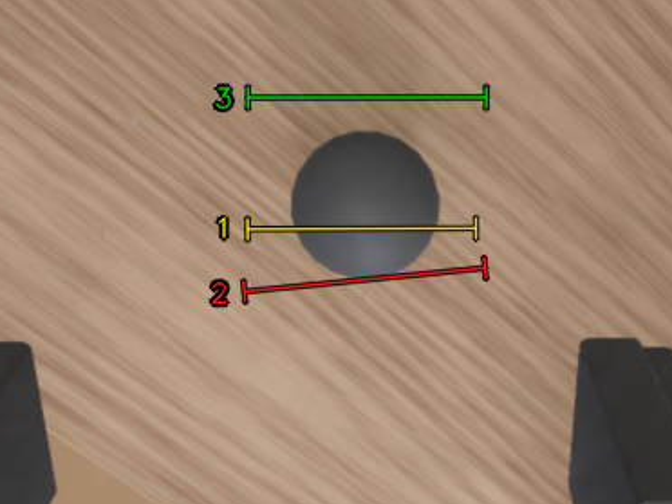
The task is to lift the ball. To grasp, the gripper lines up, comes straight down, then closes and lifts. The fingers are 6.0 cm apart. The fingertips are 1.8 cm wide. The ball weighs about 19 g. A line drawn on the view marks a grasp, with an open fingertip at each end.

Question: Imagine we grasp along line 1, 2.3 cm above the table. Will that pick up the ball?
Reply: Yes.
